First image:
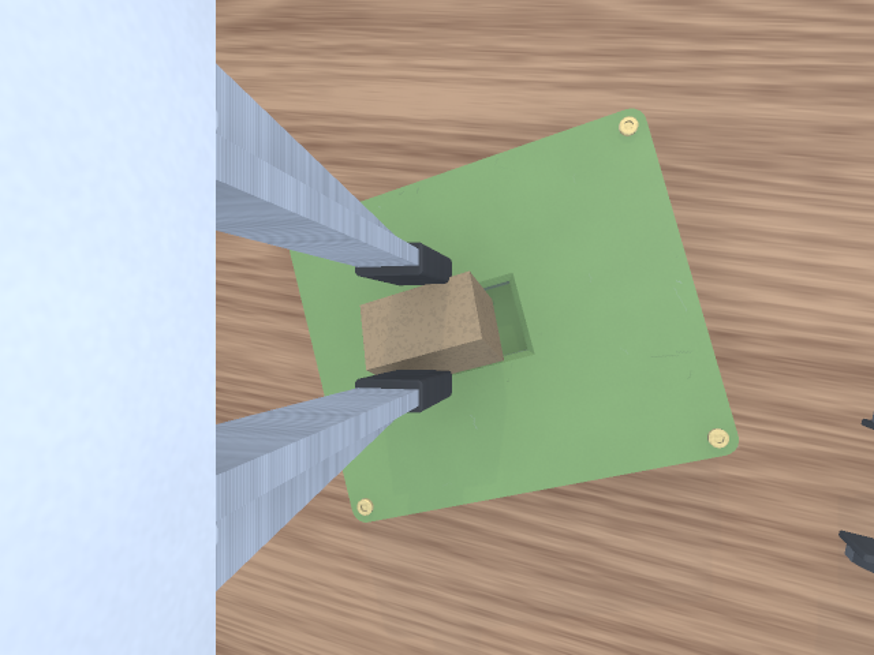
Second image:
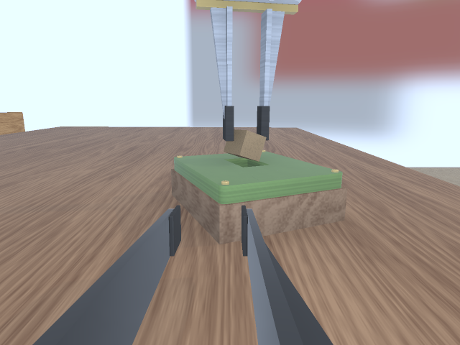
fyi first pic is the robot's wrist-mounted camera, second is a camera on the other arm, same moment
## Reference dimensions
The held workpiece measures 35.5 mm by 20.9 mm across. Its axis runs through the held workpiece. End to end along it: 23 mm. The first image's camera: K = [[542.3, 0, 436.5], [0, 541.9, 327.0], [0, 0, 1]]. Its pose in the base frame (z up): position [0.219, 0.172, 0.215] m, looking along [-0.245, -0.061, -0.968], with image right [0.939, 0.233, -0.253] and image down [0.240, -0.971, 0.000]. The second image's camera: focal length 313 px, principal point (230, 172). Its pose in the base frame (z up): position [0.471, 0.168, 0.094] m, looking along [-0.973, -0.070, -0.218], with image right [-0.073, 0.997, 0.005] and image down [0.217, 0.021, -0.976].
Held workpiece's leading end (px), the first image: (445, 343)
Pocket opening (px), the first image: (461, 330)
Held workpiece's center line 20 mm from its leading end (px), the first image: (421, 324)
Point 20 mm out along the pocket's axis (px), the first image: (447, 330)
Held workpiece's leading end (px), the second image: (240, 156)
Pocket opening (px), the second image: (246, 162)
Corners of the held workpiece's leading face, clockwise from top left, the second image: (223, 151), (239, 155), (259, 161), (241, 157)
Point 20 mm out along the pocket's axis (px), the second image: (246, 140)
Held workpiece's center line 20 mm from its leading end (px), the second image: (246, 136)
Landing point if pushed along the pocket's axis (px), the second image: (240, 161)
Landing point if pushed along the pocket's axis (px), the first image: (449, 343)
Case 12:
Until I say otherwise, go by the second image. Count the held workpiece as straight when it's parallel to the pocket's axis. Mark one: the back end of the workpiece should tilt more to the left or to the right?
left
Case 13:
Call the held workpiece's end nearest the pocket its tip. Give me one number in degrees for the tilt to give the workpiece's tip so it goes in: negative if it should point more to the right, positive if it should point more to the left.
-16°
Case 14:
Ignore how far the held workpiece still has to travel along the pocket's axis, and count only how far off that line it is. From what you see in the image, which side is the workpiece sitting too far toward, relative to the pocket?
The left
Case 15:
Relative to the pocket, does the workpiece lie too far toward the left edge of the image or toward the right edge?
It lies too far toward the left edge.
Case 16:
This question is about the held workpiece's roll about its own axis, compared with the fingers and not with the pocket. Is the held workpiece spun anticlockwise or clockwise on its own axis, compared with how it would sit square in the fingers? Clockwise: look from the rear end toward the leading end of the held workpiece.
Anticlockwise
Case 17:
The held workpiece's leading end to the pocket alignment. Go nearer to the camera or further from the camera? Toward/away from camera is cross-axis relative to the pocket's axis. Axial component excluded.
Nearer
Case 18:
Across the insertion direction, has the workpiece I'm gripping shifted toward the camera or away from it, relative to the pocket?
It has shifted away from the camera.
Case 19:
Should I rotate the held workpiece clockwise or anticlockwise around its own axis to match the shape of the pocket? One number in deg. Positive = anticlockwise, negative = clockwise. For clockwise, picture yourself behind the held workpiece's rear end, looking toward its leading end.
0
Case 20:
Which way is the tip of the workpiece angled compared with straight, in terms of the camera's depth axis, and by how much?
Toward the camera, 12°
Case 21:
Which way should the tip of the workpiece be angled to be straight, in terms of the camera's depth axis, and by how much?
Away from the camera, 12°
